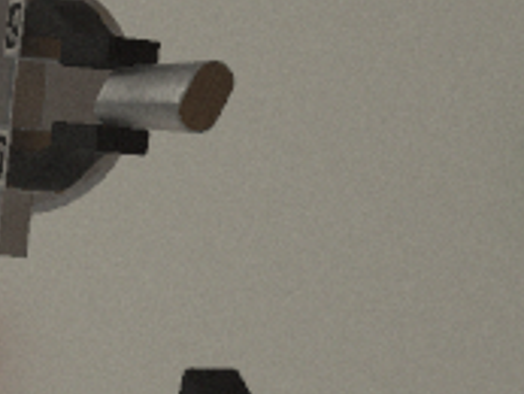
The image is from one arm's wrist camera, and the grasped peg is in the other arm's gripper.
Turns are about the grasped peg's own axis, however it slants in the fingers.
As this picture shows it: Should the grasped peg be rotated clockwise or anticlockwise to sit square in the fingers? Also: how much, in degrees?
anticlockwise, 21.4°
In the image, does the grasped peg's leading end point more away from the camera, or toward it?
toward
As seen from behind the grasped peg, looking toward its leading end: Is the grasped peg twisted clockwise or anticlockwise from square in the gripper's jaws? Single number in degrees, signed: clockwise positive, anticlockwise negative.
-21.4
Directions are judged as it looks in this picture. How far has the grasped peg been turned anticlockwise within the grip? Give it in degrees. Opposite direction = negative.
-21.4
